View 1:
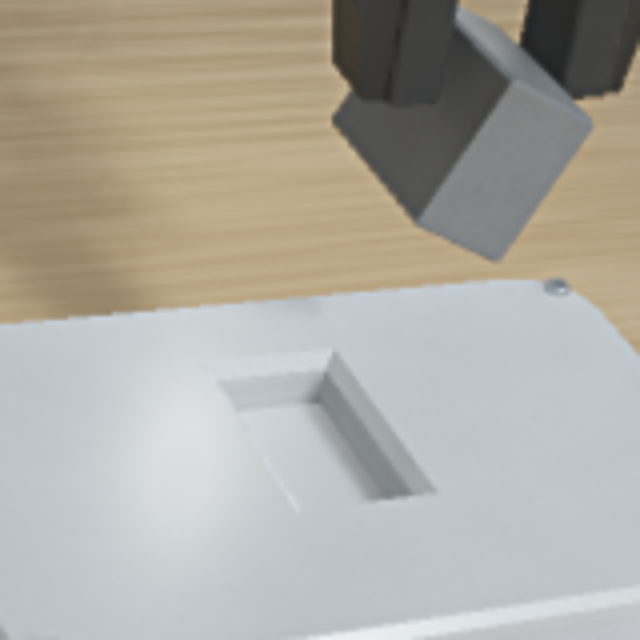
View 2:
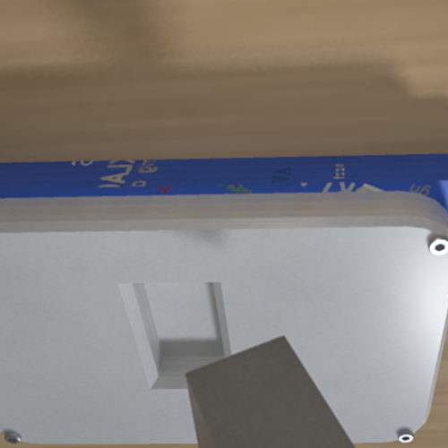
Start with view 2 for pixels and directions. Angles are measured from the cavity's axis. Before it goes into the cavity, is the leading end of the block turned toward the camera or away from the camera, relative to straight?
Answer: away

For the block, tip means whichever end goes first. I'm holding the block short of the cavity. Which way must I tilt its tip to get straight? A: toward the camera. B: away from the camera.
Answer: A

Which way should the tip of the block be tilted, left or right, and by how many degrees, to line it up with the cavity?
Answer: Right, 26 degrees

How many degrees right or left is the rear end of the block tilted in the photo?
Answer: 26° right.

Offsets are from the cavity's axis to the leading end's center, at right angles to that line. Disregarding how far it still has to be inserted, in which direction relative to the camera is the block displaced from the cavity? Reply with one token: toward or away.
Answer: toward

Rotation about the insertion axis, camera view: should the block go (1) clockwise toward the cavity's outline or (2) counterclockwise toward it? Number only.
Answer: 2

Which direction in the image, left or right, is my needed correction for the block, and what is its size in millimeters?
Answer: Left, 12.5 mm

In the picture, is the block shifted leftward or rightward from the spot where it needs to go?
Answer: It's shifted rightward.
